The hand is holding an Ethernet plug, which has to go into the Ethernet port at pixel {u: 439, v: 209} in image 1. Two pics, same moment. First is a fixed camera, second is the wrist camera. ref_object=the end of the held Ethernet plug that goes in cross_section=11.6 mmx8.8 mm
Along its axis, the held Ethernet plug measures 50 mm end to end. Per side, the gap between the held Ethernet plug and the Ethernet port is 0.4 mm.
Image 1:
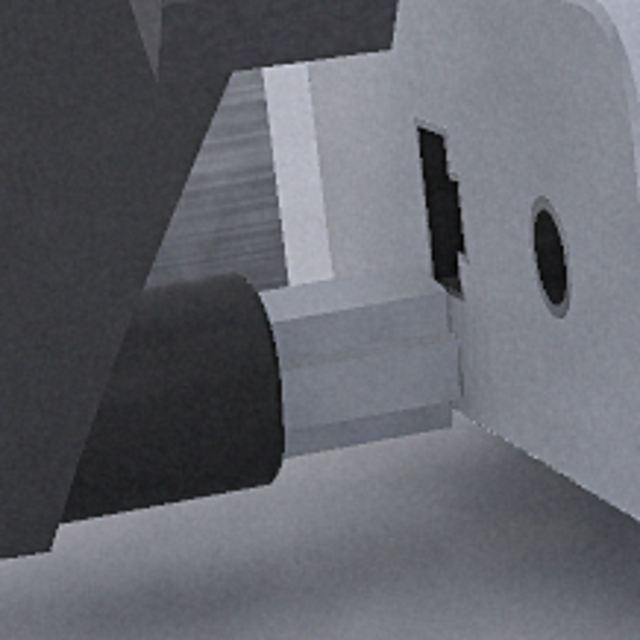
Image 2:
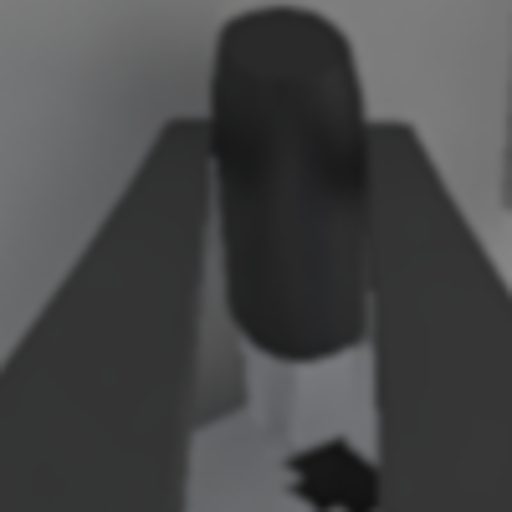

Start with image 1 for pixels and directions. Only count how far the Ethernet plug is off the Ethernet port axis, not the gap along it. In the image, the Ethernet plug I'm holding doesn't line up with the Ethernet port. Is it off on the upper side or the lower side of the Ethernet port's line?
lower
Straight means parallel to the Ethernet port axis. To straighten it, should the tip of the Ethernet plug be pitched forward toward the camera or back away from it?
The tip should be pitched forward toward the camera.
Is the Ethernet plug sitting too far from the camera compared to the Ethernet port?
Yes
